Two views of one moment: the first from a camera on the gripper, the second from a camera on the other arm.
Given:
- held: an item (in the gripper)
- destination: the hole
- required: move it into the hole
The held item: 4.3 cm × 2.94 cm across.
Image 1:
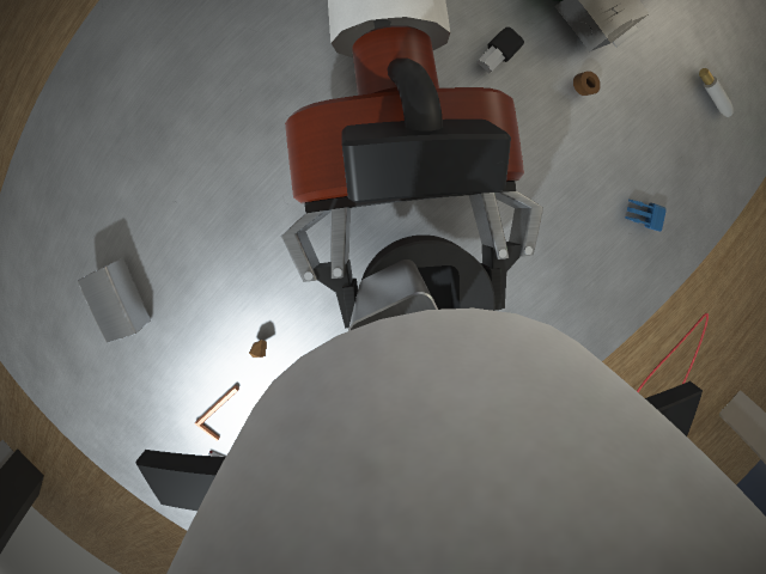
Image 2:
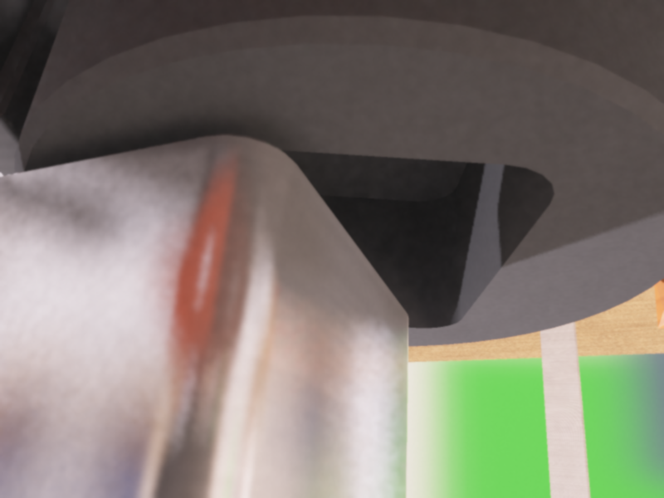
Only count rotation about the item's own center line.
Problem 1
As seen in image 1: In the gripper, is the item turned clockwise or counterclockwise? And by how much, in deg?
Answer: Counterclockwise, 20°
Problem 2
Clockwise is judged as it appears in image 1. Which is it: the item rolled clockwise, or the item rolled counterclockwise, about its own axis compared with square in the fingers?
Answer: Counterclockwise
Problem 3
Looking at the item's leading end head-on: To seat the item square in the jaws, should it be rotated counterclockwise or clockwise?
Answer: Counterclockwise
